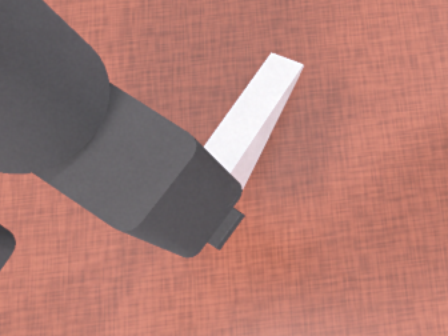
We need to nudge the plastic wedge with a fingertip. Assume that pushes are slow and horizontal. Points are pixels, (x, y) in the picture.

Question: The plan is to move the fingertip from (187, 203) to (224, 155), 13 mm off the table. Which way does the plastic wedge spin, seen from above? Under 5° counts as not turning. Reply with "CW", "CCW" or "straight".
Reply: straight
